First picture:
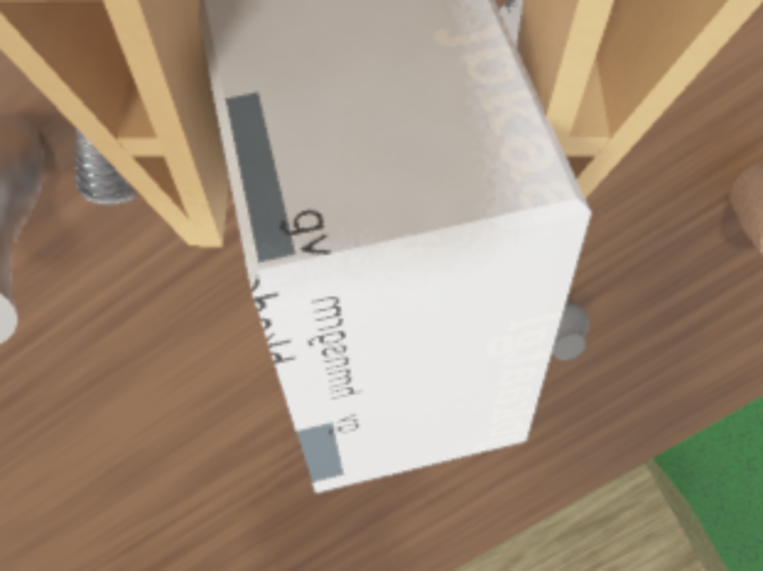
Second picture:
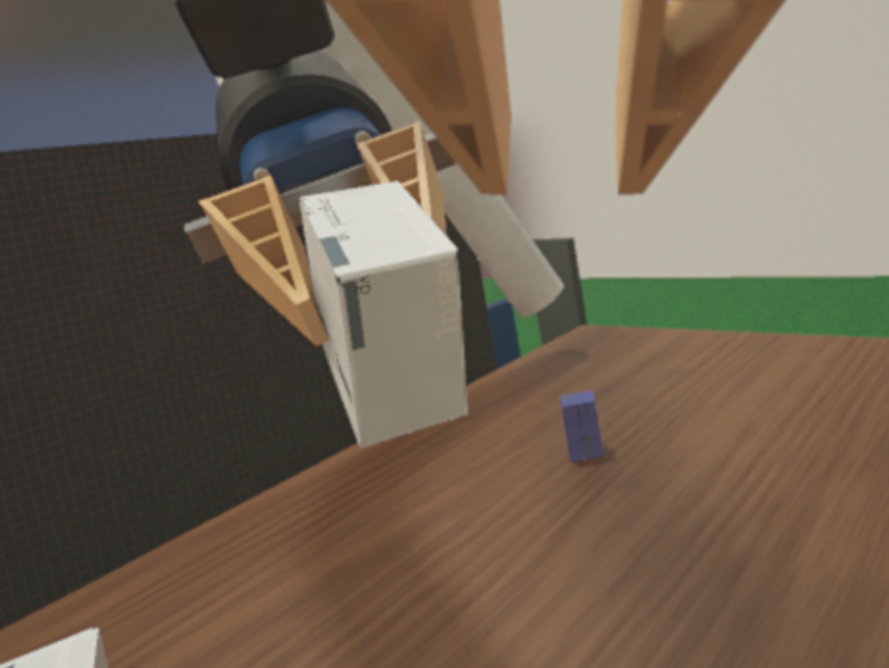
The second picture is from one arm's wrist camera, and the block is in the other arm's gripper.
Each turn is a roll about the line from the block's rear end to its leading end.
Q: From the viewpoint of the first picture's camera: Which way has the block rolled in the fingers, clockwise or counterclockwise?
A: counterclockwise

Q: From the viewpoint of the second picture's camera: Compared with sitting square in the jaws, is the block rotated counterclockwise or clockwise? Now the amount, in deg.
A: 14° clockwise
